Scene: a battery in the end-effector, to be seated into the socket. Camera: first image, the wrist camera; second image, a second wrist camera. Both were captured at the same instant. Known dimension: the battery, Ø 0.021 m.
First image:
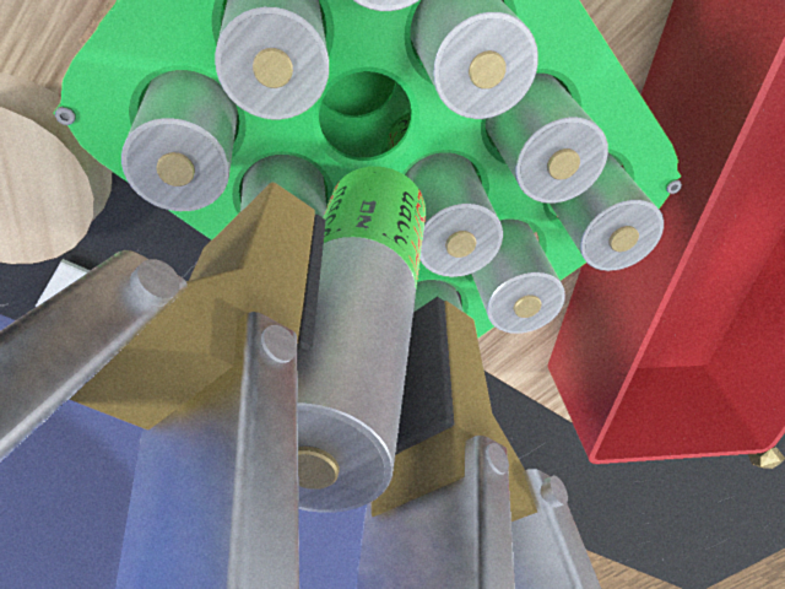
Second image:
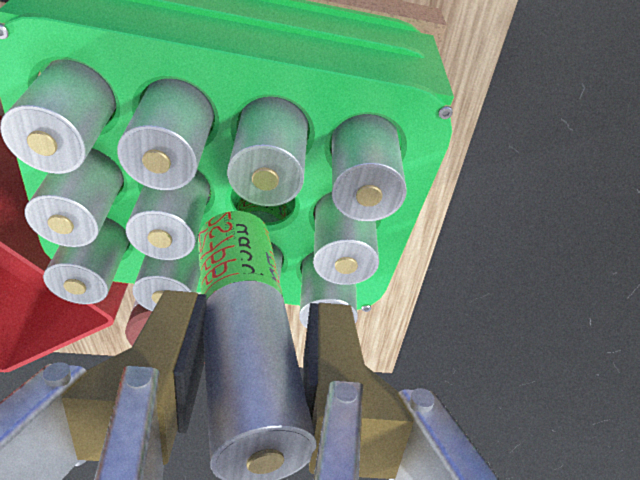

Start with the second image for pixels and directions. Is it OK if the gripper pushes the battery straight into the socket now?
Not yet. Tilt the battery's tail end 12 degrees left and 8 degrees to the far side, pivoting on its tip. Shift the battery 7.0 mm right and 6.3 mm to the far side. Then slide it straight in.
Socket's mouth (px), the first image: [366, 120]
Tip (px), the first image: [378, 210]
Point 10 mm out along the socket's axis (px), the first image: [371, 139]
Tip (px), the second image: [234, 238]
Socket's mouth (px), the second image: [262, 204]
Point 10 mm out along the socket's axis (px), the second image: [259, 224]
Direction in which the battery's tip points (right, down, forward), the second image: [-0.21, -0.62, 0.76]
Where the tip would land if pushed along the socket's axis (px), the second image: [244, 186]
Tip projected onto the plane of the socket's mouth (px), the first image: [366, 156]
